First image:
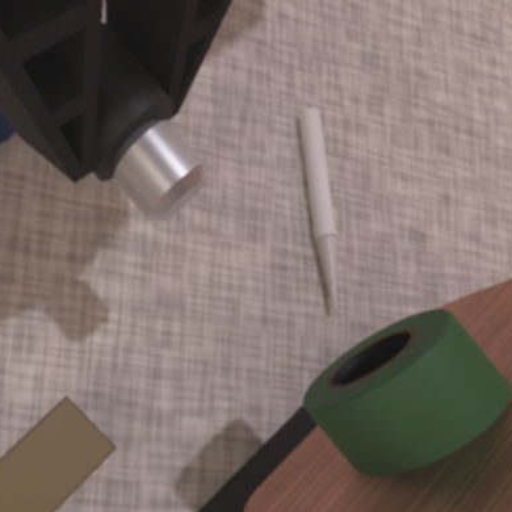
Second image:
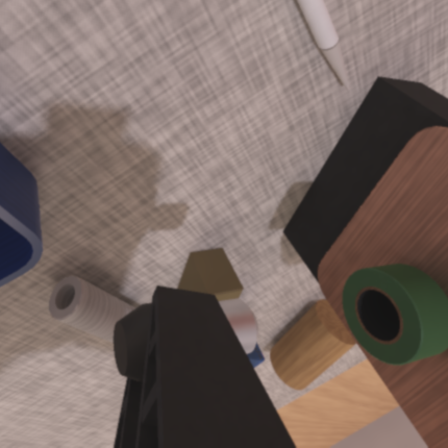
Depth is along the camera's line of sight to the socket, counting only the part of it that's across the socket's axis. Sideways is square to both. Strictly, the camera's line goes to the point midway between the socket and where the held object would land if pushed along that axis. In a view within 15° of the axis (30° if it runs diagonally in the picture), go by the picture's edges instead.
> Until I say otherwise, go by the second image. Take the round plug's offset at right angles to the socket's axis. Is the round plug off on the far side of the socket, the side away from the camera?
Yes
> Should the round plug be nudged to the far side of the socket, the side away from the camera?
No
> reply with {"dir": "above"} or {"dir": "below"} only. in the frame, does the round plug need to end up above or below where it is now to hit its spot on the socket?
{"dir": "below"}
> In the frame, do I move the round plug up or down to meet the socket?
down
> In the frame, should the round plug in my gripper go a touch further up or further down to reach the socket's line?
down
